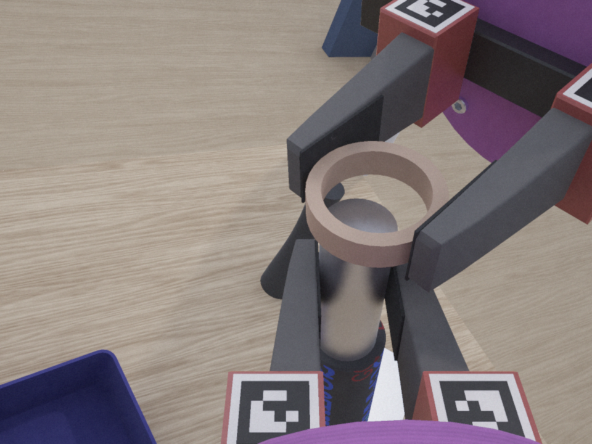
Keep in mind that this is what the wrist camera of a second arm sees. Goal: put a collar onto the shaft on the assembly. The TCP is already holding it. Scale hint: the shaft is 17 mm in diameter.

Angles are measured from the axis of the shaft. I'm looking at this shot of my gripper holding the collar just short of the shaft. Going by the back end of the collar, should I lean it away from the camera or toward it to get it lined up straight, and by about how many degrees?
Away from the camera, 2°
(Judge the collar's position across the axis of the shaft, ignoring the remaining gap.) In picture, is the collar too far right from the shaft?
Yes
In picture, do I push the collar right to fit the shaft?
No
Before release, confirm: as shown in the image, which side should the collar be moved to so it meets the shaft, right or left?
Left
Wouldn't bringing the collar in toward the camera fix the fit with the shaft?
No
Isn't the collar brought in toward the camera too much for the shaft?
Yes
